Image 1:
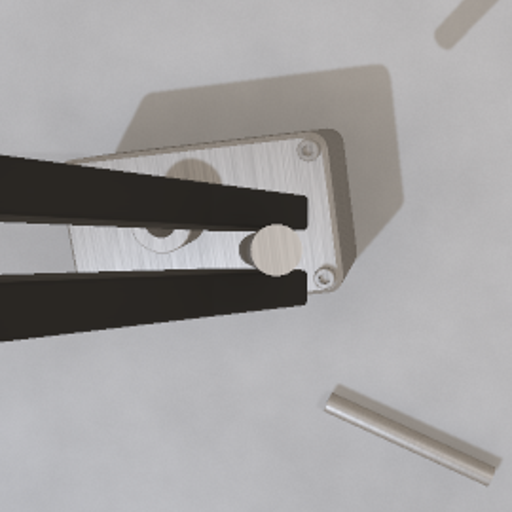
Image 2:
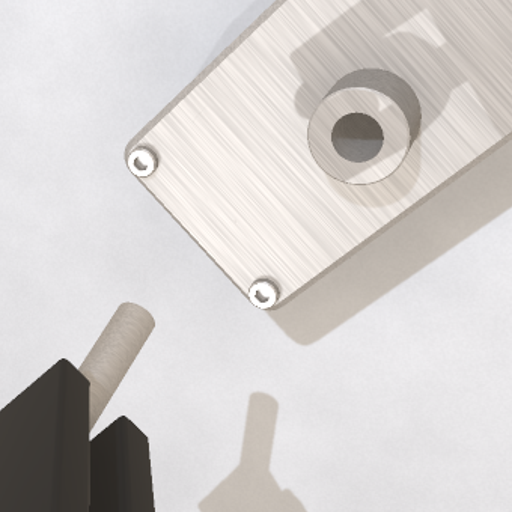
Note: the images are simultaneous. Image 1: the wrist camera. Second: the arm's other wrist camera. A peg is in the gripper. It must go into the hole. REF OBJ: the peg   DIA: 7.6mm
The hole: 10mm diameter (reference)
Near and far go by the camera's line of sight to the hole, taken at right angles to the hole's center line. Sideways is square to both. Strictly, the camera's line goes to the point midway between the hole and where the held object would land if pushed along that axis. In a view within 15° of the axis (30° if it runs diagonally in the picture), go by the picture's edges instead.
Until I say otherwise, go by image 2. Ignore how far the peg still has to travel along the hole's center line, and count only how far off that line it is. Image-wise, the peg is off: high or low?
Low

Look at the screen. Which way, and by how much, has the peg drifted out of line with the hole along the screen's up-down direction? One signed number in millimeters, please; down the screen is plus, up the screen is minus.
+25.9 mm

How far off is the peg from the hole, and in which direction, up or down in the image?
25.9 mm down

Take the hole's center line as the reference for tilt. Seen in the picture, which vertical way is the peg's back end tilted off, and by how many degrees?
Down, 20.4°

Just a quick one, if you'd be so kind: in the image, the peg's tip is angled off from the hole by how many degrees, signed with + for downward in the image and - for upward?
-20.4°

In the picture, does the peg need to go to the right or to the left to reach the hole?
It needs to go to the right.

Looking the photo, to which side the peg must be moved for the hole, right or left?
Right

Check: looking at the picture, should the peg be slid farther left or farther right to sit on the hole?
Farther right

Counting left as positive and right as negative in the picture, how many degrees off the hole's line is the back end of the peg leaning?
5.8°

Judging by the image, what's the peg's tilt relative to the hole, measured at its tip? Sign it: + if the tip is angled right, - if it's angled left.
5.8°
